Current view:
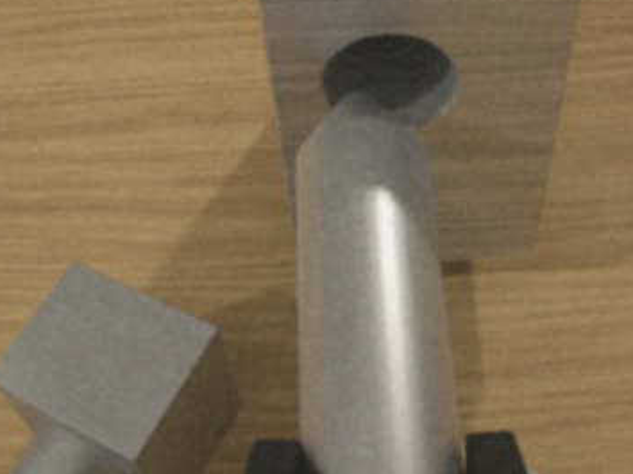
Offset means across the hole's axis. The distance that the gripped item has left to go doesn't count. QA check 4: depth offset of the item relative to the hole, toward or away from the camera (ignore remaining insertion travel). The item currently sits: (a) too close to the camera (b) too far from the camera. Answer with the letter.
a
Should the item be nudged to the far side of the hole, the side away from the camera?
Yes
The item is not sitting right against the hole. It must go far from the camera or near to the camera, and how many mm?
Far from the camera, by 1 mm.
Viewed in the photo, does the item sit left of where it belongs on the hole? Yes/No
Yes
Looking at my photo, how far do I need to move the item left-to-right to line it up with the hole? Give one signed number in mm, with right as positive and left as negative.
+5 mm
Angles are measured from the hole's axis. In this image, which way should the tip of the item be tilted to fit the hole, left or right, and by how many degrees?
Right, 2 degrees
